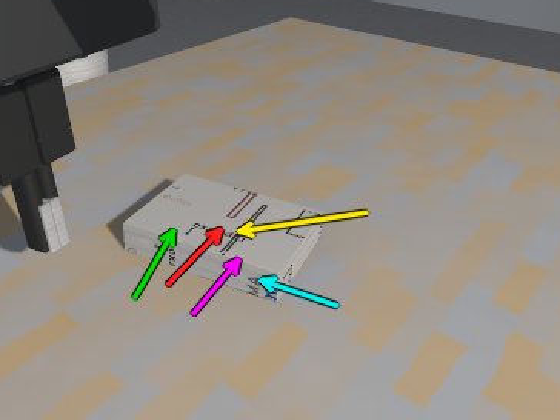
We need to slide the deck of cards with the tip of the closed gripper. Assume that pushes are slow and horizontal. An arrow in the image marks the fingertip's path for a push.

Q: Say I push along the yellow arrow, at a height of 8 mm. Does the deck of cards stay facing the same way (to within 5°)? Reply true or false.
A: false
